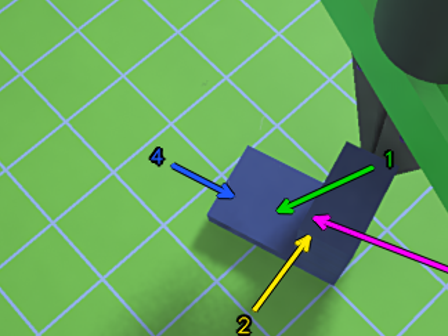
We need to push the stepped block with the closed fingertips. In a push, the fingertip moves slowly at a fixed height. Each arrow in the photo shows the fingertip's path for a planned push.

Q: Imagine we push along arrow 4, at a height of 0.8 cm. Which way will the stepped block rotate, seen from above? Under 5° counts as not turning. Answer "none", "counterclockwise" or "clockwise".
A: none
